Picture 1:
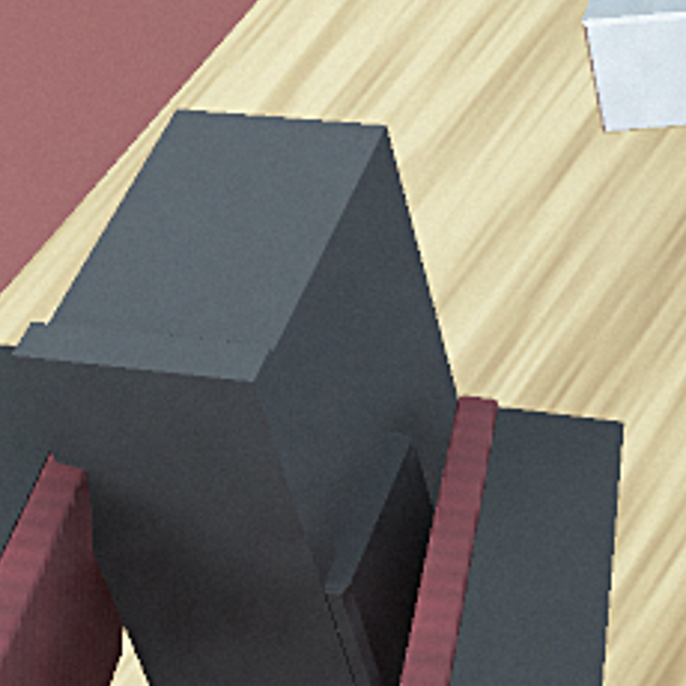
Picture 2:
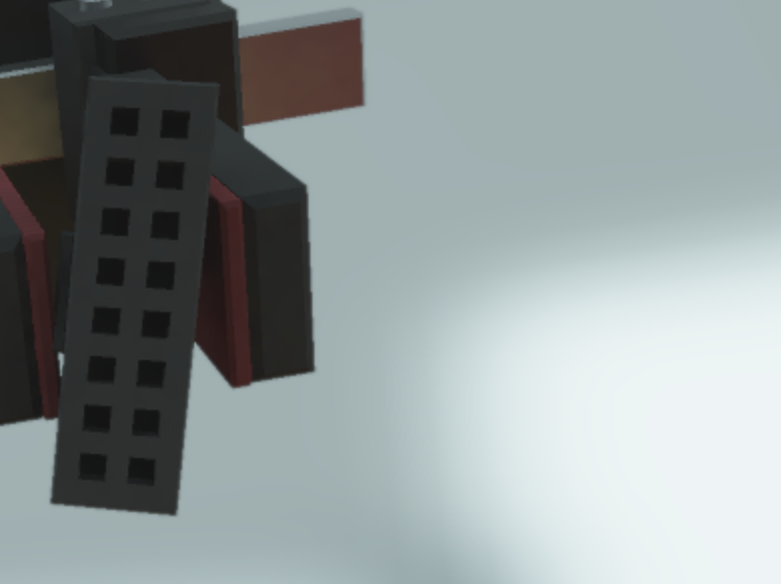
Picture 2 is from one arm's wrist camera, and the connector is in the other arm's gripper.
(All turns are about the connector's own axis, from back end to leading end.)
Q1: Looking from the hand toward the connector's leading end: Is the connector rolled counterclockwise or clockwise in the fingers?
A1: Counterclockwise

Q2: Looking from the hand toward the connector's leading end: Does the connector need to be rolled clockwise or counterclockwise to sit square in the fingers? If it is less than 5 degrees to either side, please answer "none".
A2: Clockwise

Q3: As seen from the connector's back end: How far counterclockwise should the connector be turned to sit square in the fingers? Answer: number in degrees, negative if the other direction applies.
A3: -14
